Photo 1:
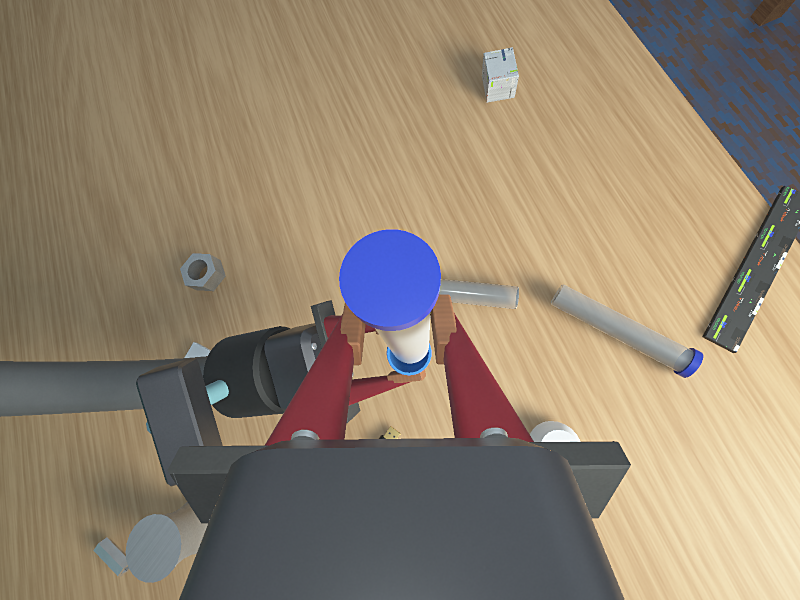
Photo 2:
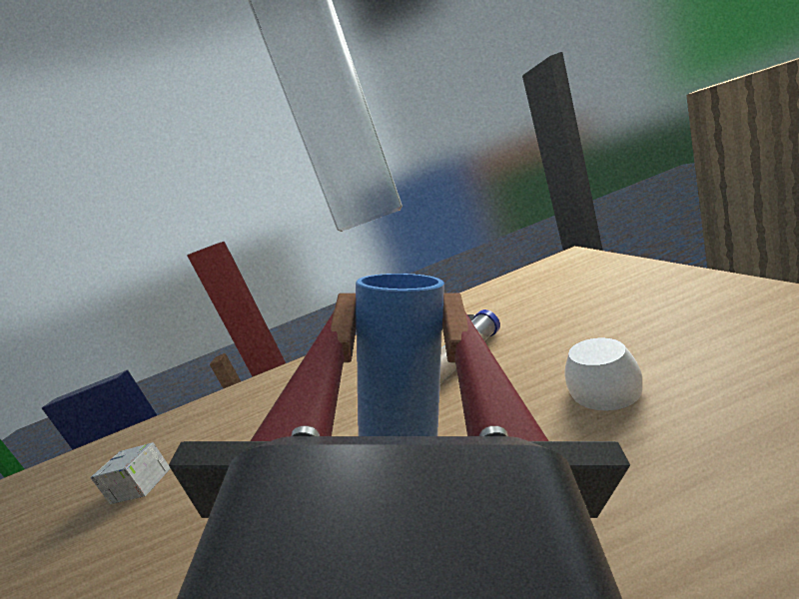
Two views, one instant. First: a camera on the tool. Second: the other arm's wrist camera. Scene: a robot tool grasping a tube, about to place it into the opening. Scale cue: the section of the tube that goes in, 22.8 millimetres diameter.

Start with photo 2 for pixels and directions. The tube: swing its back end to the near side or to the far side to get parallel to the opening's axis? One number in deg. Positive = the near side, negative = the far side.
1

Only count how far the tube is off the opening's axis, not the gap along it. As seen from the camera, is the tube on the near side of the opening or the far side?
far

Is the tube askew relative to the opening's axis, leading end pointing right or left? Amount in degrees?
20° right

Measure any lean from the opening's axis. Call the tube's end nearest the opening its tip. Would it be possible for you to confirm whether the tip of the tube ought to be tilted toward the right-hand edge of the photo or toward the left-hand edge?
It ought to be tilted toward the left-hand edge.
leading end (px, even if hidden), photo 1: [410, 344]
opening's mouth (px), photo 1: [409, 353]
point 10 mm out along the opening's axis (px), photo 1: [409, 357]
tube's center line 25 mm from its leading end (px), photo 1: [408, 337]
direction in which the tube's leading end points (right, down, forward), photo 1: [0.07, 0.25, 0.96]
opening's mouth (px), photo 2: [399, 280]
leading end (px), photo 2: [370, 221]
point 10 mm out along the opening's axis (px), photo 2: [400, 250]
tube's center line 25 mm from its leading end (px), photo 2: [342, 144]
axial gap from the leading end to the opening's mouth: 19 mm
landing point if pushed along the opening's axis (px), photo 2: [371, 279]
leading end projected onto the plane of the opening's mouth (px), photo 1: [409, 338]
